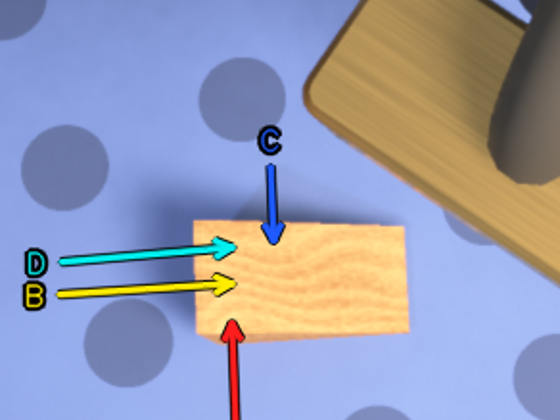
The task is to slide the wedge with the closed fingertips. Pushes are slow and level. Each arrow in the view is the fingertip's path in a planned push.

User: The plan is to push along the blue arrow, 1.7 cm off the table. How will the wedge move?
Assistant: It slides along with almost no turn.

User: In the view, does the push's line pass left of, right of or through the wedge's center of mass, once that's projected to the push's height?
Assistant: Through it

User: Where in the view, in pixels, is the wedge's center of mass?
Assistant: [280, 282]

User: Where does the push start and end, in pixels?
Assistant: From [270, 167] to [273, 240]
